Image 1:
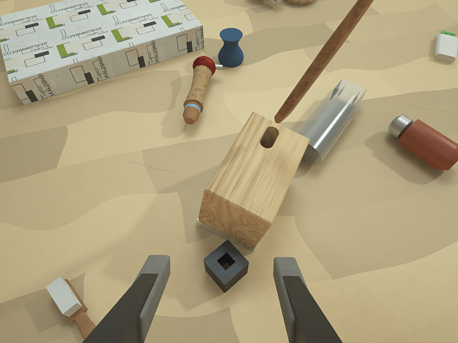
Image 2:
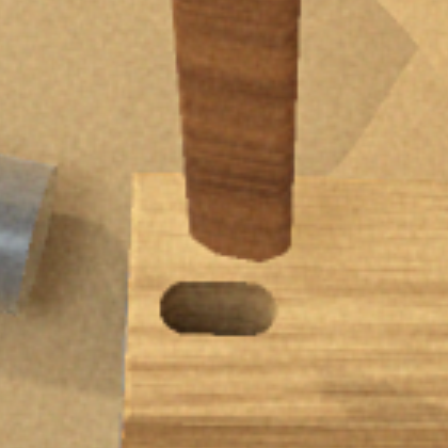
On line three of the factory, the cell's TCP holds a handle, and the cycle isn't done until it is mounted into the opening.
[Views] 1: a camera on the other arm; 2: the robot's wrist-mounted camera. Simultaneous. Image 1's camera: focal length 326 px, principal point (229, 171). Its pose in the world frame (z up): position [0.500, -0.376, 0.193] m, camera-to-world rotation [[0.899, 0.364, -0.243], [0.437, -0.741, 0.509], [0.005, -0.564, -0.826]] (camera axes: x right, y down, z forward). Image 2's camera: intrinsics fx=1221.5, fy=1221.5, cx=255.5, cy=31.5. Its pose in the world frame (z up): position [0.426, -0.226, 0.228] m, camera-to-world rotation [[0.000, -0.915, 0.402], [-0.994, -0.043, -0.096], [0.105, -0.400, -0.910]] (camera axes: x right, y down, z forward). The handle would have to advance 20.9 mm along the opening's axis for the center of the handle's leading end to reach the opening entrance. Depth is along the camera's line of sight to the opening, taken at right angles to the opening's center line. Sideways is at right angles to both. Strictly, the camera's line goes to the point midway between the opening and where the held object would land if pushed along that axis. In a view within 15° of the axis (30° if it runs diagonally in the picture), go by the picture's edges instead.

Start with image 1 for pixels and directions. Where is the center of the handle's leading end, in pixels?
(279, 119)

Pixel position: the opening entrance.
(269, 137)

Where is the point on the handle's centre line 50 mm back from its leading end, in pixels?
(328, 51)

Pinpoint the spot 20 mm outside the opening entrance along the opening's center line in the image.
(278, 117)

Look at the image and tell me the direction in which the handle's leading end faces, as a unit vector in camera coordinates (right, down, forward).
[-0.33, 0.49, 0.80]

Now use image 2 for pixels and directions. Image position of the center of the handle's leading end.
(240, 249)

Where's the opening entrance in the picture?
(218, 308)

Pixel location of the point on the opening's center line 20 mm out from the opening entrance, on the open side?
(229, 258)

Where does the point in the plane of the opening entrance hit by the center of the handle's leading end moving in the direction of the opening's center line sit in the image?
(228, 301)

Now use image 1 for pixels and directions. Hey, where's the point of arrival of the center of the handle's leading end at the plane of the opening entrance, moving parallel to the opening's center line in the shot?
(270, 139)

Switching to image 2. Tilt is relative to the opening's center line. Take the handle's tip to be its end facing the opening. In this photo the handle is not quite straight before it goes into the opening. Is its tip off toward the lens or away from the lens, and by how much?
Toward the lens, 6.9°

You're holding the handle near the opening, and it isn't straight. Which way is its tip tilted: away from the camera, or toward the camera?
toward

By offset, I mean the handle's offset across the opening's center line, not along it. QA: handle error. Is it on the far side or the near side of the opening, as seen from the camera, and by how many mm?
Far side, 1.4 mm

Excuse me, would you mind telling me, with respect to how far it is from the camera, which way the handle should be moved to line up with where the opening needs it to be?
Nearer the camera

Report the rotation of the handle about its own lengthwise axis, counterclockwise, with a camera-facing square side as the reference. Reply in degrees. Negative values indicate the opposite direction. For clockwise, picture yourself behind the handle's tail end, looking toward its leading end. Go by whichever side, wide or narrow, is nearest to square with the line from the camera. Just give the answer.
-13.7

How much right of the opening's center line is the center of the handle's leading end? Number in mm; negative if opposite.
1.3

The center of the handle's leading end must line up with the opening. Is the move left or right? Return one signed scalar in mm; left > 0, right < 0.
1.3

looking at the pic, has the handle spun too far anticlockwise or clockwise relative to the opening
clockwise

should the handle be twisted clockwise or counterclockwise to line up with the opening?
counterclockwise
